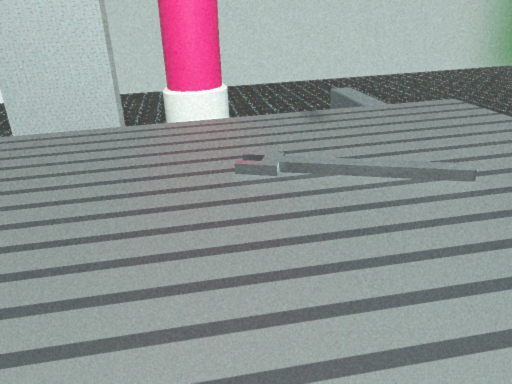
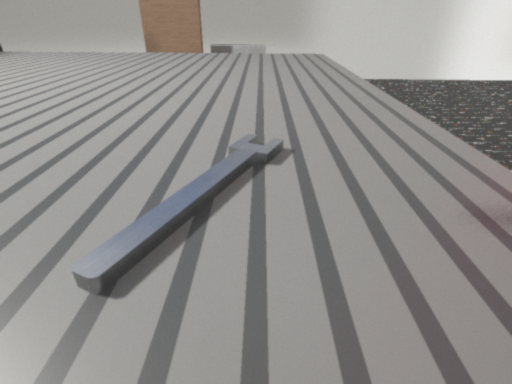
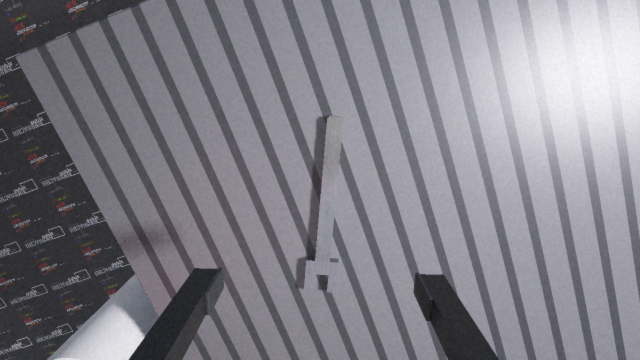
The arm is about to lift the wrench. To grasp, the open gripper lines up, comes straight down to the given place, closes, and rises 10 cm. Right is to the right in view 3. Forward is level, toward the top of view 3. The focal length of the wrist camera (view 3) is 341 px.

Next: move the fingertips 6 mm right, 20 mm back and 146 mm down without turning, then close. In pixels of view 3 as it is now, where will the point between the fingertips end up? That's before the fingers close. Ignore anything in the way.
(326, 214)

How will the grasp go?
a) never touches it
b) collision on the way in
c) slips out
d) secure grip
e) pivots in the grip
a
